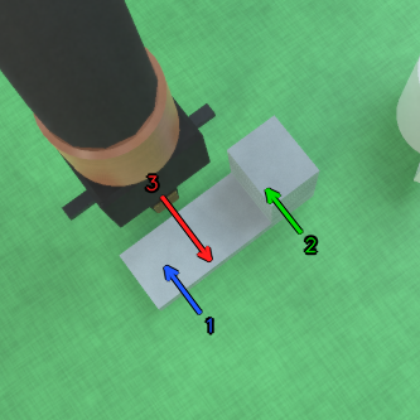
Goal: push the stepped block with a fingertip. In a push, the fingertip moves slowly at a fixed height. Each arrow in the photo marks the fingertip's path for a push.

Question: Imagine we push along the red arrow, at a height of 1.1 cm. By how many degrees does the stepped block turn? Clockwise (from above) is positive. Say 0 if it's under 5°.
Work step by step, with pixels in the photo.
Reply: The push goes from [162, 197] to [209, 259].
In the photo, it goes mostly down.
The center of mass is at [245, 198]. Projected to the push's height, it's at [246, 202].
The push's line passes left of the center of mass.
Pushing down, left of the center of mass, turns it counterclockwise.
Answer: -39
